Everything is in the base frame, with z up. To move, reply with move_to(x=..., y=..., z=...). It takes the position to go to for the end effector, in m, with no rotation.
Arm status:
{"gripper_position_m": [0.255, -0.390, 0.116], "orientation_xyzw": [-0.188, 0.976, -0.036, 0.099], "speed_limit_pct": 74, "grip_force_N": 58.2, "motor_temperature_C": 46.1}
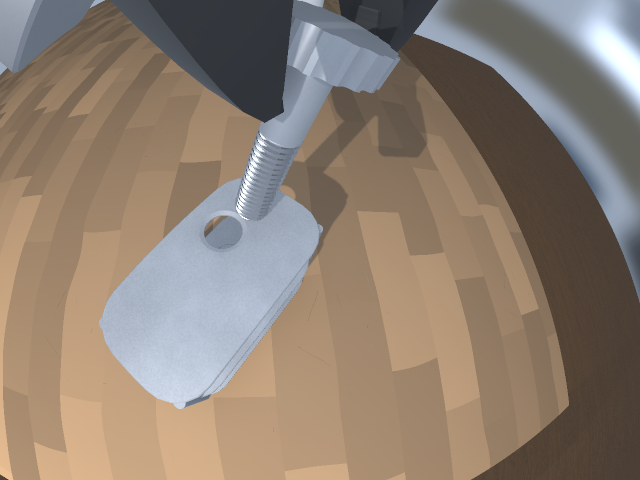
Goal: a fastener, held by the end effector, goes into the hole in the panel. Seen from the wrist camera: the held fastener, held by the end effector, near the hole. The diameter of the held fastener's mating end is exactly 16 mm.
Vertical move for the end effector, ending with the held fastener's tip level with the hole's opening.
move_to(x=0.255, y=-0.390, z=0.113)

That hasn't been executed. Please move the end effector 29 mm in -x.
move_to(x=0.226, y=-0.390, z=0.116)
